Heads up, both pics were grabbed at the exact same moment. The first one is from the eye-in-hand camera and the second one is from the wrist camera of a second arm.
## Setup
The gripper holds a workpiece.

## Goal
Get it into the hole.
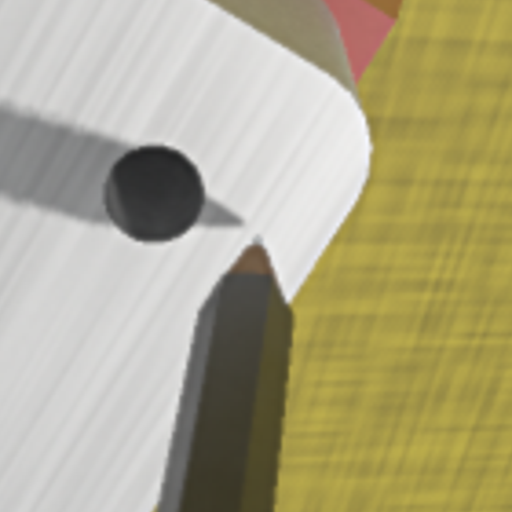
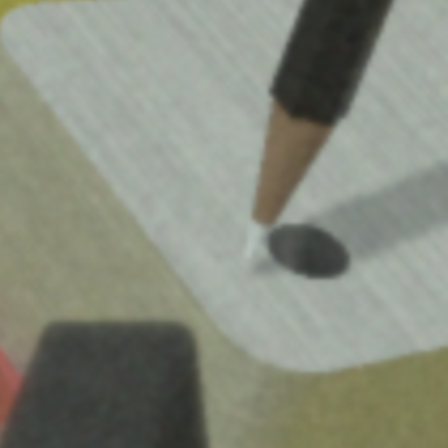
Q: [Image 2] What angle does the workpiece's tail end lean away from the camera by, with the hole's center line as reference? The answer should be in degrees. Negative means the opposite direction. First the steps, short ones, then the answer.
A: If it were straight, the workpiece would be seen about 53° from end-on
It's seen about 58° from end-on
Its tail end leans 58 - 53 = 5° away from the camera, so its leading end points towards the camera
Answer: 5
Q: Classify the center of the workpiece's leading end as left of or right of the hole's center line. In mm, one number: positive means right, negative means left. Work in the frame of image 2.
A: -5.6
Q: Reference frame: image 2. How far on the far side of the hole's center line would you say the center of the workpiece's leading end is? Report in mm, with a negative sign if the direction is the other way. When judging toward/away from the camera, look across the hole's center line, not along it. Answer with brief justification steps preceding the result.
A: Image 2: leading end at (248, 256), hole at (308, 251)
Image 1: leading end at (258, 238), hole at (154, 194)
Let g be the gap along the axis, d the offset away from image 2's camera, and s the offset to the right in image 2
s ≈ -5.6 mm
In image 2 it looks -2.5 mm out along the axis: 0.81 g + 0.59 d + 0.01 s = -2.5
In image 1 it looks 9.3 mm across the axis (right is positive): -0.96 d - 0.26 s = 9.3
Solving: g = 2.9 mm, d = -8.2 mm
Answer: -8.2
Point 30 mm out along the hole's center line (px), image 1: (155, 317)
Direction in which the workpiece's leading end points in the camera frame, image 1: [0.10, -0.54, 0.84]
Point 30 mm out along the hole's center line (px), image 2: (394, 17)
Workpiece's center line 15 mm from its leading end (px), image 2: (296, 134)
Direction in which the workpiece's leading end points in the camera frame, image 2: [-0.39, 0.77, 0.51]
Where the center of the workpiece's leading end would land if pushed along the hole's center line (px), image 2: (241, 277)
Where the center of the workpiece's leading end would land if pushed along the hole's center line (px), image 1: (256, 228)
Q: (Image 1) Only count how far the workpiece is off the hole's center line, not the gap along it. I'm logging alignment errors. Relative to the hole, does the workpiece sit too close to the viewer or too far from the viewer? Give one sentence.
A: It sits too far from the viewer.
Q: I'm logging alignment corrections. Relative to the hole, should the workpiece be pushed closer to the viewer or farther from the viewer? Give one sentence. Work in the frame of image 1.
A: It should be pushed closer to the viewer.
